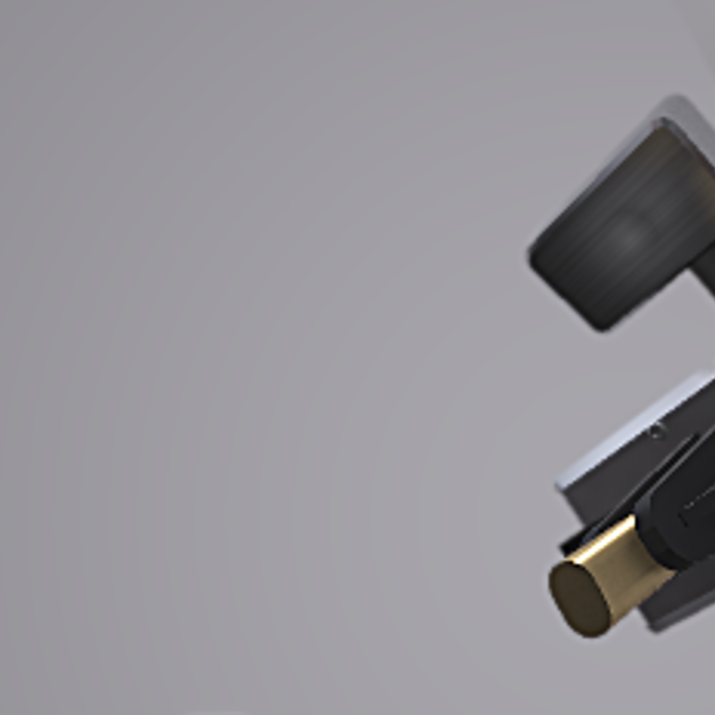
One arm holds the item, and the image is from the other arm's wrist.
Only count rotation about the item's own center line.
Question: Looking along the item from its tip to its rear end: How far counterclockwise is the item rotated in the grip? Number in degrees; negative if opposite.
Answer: -7
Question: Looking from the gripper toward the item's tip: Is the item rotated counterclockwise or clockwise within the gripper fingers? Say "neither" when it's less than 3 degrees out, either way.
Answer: counterclockwise
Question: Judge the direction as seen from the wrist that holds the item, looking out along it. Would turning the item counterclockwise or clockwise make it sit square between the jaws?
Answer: clockwise
